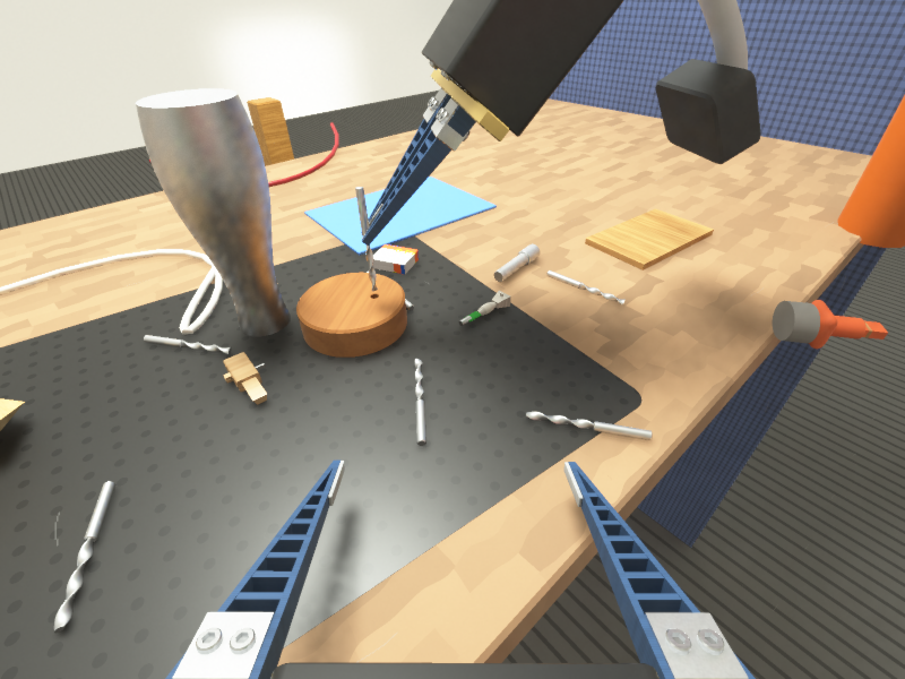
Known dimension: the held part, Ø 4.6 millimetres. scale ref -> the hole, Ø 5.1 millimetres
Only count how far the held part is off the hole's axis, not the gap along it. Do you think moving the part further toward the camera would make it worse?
Yes
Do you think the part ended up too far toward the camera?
Yes
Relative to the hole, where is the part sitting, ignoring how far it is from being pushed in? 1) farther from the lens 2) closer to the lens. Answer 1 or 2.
2
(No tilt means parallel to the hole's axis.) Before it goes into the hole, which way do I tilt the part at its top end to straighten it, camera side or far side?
Camera side
